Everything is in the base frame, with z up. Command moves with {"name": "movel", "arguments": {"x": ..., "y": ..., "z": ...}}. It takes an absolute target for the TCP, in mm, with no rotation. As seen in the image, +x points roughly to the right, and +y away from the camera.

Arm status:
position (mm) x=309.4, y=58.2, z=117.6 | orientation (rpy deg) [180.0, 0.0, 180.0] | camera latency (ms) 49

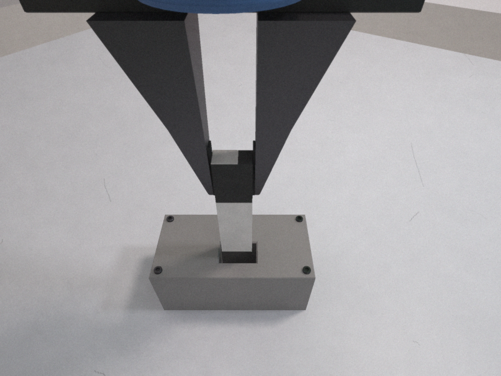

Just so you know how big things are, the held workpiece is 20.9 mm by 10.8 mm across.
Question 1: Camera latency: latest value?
49 ms

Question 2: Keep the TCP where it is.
{"name": "movel", "arguments": {"x": 309.4, "y": 58.2, "z": 117.6}}

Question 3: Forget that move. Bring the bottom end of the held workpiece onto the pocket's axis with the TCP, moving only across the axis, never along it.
{"name": "movel", "arguments": {"x": 309.7, "y": 57.6, "z": 117.6}}
